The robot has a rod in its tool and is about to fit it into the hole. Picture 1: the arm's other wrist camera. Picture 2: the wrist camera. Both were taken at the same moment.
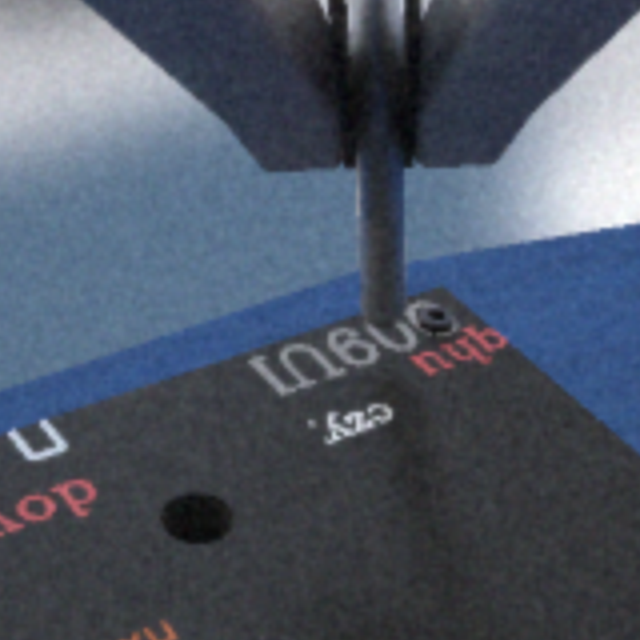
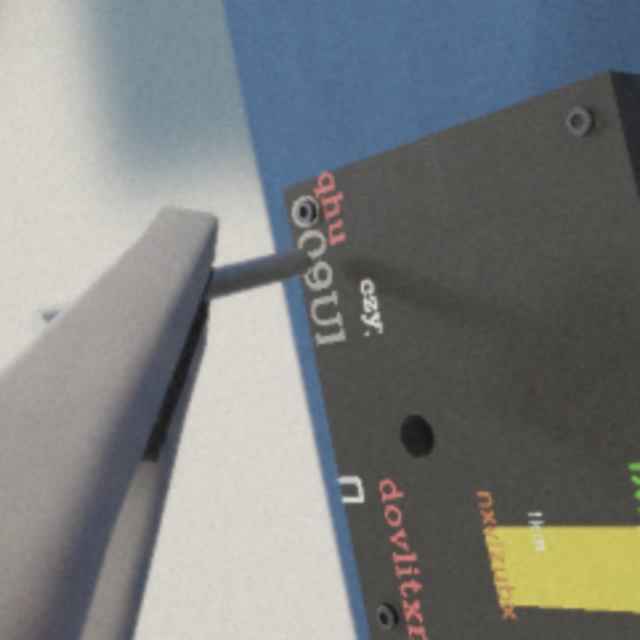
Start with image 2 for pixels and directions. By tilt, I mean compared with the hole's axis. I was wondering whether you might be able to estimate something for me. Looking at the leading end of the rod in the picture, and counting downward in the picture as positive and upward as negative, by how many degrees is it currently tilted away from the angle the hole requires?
-4.9°
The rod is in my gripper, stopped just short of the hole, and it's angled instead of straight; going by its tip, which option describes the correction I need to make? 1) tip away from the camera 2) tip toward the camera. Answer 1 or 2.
1
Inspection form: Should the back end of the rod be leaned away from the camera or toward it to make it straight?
The back end should be leaned 7.6° toward the camera.
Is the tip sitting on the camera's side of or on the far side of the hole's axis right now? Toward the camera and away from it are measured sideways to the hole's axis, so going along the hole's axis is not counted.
far side
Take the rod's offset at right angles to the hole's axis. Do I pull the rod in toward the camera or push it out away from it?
Pull it in toward the camera, 12.3 mm.
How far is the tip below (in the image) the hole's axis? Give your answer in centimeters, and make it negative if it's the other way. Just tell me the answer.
-3.22
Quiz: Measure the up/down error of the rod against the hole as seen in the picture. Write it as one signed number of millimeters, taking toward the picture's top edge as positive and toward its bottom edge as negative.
+32.2 mm
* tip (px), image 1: (383, 324)
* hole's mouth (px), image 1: (197, 518)
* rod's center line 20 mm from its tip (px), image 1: (379, 160)
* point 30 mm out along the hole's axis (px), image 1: (214, 257)
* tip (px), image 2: (307, 259)
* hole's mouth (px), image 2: (417, 436)
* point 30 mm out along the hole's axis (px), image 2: (277, 487)
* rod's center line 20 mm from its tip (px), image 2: (207, 285)
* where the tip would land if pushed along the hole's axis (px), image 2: (320, 258)
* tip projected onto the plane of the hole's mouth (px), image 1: (380, 347)
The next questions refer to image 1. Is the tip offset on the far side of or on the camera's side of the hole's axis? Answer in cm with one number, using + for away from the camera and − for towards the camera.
3.02
